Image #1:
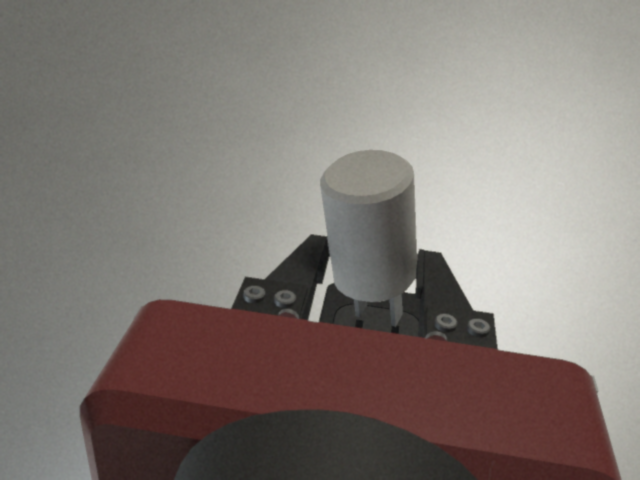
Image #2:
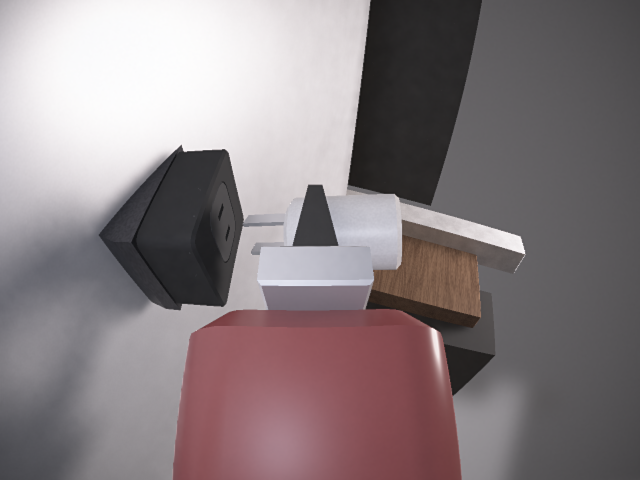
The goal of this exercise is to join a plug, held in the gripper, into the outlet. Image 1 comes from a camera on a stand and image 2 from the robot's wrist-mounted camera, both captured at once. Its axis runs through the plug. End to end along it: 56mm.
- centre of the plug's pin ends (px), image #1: (379, 315)
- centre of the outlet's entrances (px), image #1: (376, 329)
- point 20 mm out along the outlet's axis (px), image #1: (383, 284)
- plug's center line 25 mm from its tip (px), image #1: (374, 257)
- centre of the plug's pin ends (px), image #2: (249, 235)
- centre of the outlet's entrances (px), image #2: (224, 222)
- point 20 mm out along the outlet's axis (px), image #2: (272, 223)
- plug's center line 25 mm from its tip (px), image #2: (312, 233)
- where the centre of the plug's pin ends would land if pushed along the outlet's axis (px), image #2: (221, 234)
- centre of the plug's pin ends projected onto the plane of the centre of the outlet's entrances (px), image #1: (375, 341)

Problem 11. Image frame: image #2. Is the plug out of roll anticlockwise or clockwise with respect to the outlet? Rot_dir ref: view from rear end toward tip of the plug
clockwise

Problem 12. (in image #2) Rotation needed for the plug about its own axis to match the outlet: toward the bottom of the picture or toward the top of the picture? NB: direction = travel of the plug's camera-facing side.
down

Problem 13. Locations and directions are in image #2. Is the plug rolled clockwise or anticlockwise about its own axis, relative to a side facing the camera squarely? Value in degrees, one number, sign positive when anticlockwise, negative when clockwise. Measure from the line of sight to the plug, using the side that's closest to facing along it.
+32

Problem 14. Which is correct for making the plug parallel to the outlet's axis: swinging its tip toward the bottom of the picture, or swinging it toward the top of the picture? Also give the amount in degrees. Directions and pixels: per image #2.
3° up

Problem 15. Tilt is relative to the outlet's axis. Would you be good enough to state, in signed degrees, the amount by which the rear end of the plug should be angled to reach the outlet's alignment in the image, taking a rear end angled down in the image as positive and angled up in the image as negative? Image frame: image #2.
+3°

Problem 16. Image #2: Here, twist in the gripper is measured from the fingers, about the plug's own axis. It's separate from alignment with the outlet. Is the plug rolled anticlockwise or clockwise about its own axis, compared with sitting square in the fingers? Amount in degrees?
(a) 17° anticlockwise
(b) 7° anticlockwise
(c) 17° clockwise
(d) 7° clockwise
c

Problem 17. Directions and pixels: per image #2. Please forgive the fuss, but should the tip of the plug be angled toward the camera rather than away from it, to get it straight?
Yes

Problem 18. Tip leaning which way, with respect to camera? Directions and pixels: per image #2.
Away from the camera.

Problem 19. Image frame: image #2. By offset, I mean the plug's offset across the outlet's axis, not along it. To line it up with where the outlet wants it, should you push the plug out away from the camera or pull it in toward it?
Push out

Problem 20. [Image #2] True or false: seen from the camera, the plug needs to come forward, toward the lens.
False
